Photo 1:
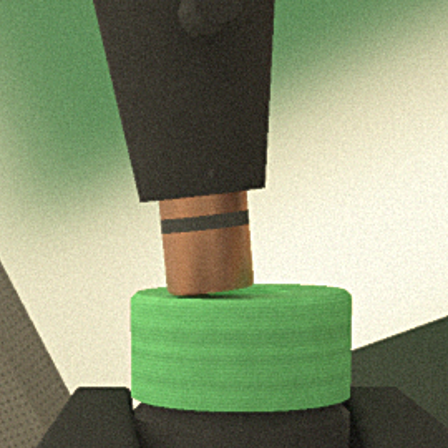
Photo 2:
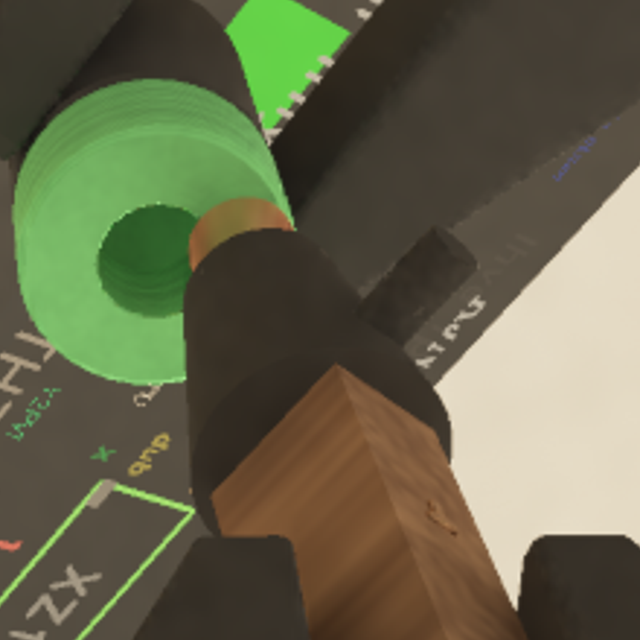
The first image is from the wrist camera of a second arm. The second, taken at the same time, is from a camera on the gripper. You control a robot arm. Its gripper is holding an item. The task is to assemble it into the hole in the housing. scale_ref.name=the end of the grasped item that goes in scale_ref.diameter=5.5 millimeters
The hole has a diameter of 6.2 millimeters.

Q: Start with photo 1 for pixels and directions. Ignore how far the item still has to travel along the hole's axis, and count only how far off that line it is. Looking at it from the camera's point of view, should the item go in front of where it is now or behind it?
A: behind
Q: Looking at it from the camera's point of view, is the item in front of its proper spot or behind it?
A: front
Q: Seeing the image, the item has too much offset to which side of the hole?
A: The left
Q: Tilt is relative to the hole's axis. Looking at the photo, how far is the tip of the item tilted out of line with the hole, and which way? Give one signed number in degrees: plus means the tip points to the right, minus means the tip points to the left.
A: 5°
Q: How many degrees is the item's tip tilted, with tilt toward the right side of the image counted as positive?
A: 5°
